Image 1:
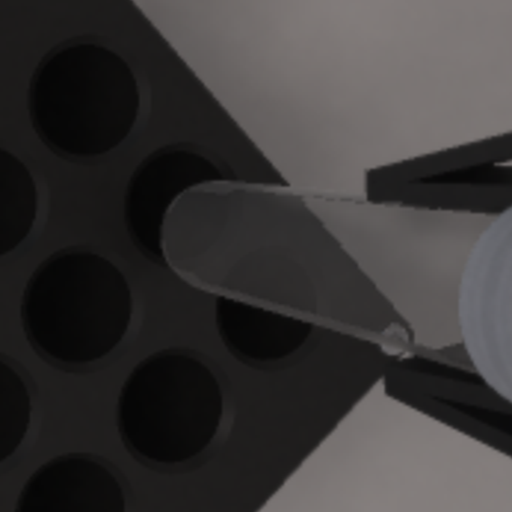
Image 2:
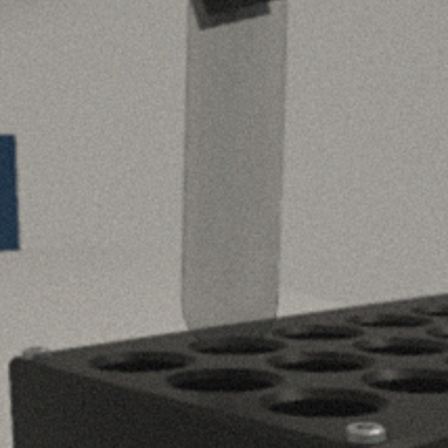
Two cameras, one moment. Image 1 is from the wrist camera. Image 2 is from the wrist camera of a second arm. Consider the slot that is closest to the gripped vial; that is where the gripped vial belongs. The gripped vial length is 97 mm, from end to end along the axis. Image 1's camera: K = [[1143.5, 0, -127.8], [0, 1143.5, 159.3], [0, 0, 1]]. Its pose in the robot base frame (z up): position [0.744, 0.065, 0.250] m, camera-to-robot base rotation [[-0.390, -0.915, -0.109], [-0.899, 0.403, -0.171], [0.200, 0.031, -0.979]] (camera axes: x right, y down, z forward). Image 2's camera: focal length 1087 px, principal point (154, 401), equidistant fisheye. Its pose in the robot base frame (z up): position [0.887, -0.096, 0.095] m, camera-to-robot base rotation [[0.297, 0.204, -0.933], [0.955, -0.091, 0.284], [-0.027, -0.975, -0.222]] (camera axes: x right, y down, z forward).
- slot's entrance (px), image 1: (183, 206)
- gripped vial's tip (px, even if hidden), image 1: (194, 231)
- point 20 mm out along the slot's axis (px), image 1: (238, 214)
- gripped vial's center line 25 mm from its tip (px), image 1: (260, 244)
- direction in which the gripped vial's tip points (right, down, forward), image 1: [-0.15, -0.02, 0.99]
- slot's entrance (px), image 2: (224, 379)
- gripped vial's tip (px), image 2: (227, 349)
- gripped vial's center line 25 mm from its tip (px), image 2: (231, 224)
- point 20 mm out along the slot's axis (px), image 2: (222, 279)
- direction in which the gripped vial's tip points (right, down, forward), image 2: [-0.02, 0.97, 0.24]
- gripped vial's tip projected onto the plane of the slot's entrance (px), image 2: (228, 375)
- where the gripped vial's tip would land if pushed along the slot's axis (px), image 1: (180, 229)
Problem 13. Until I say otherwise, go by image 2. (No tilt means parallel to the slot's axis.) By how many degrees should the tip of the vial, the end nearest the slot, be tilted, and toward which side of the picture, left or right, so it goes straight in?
3° to the right
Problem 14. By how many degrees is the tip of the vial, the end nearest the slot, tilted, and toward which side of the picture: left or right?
3° to the left
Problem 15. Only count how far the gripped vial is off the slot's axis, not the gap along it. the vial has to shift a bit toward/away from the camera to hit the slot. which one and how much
toward, 4 mm
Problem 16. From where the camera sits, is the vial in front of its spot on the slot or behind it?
behind
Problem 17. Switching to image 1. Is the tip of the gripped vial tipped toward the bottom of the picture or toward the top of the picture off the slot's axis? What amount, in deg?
0°
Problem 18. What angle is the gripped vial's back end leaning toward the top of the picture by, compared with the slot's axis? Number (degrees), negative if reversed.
0
